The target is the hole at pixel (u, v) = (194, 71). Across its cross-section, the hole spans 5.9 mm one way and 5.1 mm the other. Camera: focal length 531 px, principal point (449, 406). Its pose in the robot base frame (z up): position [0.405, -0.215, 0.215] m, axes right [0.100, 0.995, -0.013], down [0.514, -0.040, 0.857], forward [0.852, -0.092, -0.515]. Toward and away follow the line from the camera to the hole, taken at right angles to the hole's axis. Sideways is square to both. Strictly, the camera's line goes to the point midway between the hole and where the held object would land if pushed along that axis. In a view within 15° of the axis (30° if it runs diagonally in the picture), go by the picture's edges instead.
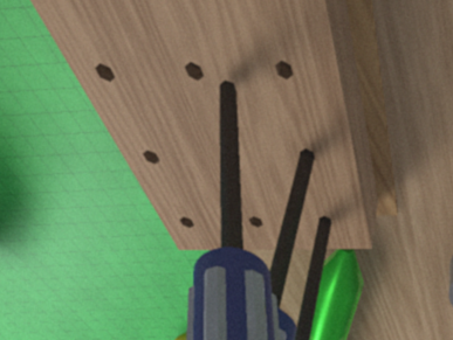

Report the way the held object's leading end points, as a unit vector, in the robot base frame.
[-0.02, -0.24, -0.97]

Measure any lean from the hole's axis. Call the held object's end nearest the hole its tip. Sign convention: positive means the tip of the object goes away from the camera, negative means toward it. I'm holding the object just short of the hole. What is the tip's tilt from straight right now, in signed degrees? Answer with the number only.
9

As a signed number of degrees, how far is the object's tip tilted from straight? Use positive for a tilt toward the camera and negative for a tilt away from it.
-9°

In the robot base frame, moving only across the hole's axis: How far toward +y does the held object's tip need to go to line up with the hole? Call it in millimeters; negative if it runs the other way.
-9.7

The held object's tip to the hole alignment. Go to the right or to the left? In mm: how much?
left, 10.1 mm

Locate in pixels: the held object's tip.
(228, 87)

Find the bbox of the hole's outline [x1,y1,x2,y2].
[184, 62, 203, 80]

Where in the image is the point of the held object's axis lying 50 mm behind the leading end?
(230, 182)

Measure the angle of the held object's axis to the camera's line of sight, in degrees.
27°

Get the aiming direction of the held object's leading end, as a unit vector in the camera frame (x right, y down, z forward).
[-0.22, -0.83, 0.51]

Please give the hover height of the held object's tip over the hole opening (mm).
2.6 mm

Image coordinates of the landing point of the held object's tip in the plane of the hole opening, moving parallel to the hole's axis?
(229, 83)
